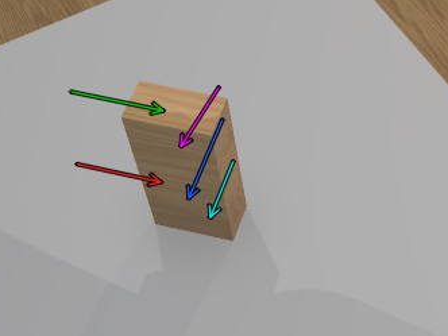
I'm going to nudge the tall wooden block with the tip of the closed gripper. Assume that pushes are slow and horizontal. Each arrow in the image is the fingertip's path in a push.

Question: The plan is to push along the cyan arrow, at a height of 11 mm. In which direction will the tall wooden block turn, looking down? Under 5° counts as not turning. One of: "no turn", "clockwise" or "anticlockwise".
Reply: clockwise

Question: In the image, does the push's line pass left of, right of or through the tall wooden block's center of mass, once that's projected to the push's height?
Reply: Right of it

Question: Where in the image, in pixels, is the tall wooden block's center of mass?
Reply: (189, 165)

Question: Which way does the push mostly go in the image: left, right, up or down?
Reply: down

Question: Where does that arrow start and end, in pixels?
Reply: From (233, 161) to (210, 217)
